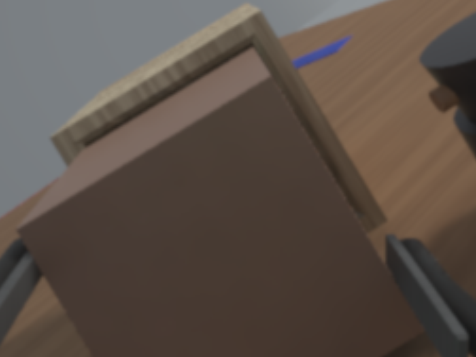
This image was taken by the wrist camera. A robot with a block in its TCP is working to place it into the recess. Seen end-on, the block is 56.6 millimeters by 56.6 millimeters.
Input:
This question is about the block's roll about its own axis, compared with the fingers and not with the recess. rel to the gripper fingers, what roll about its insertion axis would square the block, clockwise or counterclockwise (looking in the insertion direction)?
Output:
clockwise
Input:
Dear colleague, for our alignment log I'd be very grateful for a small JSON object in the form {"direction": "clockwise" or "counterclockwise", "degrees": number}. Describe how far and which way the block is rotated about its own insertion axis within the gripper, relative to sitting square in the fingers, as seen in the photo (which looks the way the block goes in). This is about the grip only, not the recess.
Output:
{"direction": "counterclockwise", "degrees": 31}
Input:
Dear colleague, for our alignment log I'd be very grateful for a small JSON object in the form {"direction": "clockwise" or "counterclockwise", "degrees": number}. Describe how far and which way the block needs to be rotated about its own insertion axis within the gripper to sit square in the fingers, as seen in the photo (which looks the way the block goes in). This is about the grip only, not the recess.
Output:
{"direction": "clockwise", "degrees": 31}
